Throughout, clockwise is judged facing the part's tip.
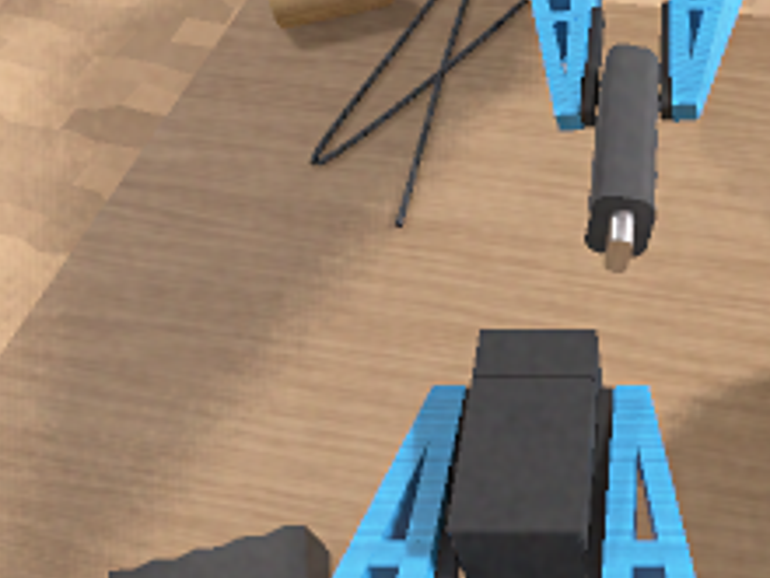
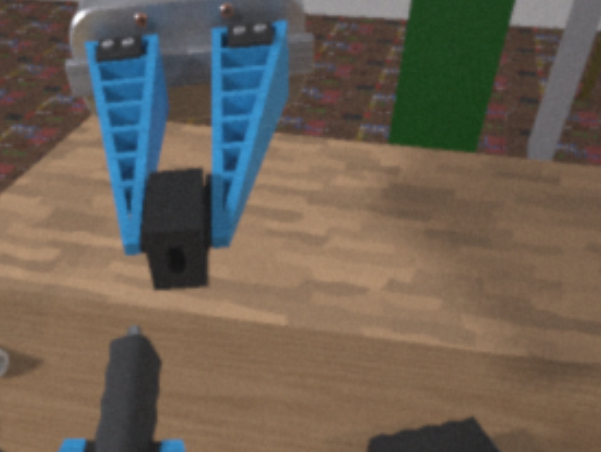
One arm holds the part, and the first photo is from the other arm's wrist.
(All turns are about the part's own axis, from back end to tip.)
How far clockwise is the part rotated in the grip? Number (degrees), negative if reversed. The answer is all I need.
19
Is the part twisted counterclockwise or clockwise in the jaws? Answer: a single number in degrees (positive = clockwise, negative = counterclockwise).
19
